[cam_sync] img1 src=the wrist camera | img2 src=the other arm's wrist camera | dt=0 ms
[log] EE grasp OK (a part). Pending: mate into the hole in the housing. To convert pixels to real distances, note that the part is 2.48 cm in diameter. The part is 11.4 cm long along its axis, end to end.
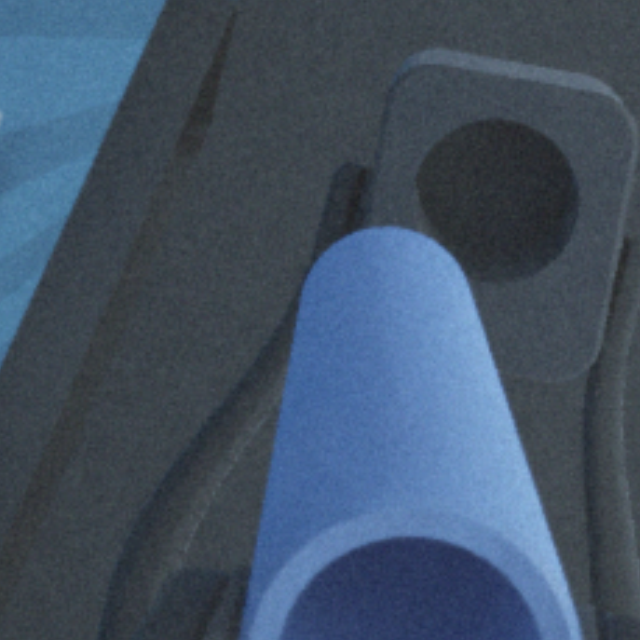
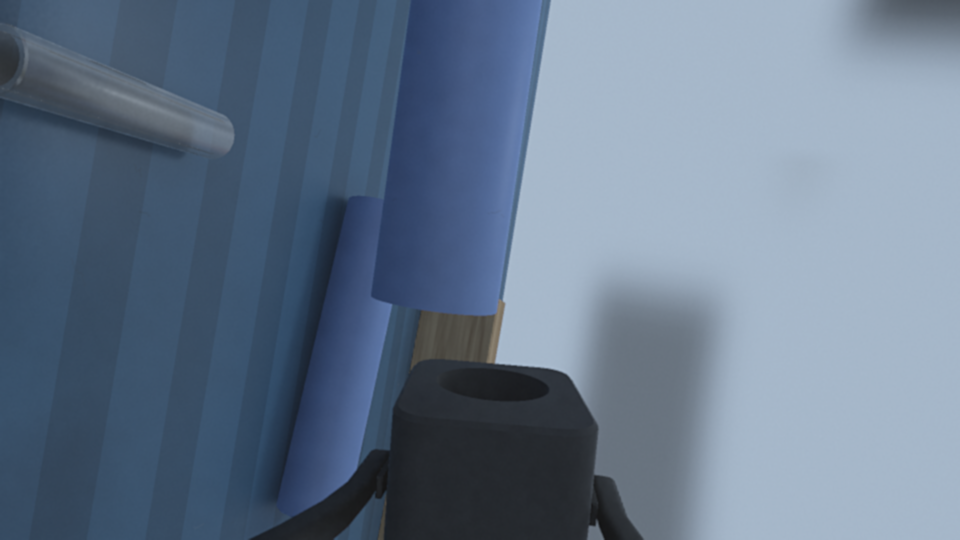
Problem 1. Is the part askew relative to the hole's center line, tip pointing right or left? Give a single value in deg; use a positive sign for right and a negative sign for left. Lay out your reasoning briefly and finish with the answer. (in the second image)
Tip at (434,303)
50 mm back along its center line: (470,47)
If it were straight, that would be at (454,42)
The difference has a component of 15.8 px right
At about 5.23 px/mm, that's 15.8 / 5.23 = 3.0 mm
Its rear end leans asin(3.0 / 50) = 3° that way, so its tip points left
Final answer: -3

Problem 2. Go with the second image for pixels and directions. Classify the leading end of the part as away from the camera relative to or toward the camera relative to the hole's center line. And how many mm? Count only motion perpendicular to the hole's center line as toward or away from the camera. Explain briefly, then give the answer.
Tip at (434,303), hole at (492,383)
Gap along the axis ≈ 19.4 mm
Pushed straight in, it lands at (426,399)
Its miss has a component of 21.3 px toward the camera
Scale that way ≈ 1.4 px/mm
Offset = 21.3 / 1.4 = 15.2 mm
Final answer: toward, 15.2 mm

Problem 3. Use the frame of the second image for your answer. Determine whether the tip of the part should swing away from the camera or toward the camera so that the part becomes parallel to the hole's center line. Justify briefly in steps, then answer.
Tip at (434,303)
50 mm back along its center line: (470,47)
If it were straight, that would be at (454,42)
The difference has a component of 2.9 px away from the camera
At about 1.64 px/mm, that's 2.9 / 1.64 = 1.8 mm
Its rear end leans asin(1.8 / 50) = 2° that way, so its tip points toward the camera
Final answer: away
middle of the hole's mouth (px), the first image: (495,201)
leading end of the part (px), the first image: (386,312)
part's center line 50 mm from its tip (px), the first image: (392,412)
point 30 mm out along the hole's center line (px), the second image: (504,251)
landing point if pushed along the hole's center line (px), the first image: (392,282)

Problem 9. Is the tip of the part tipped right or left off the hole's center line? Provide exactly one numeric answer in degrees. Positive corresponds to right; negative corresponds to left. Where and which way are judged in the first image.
-4

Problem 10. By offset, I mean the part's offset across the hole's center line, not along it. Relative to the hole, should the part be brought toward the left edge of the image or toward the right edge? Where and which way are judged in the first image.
It should be brought toward the right edge.

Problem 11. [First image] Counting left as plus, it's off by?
16.0 mm
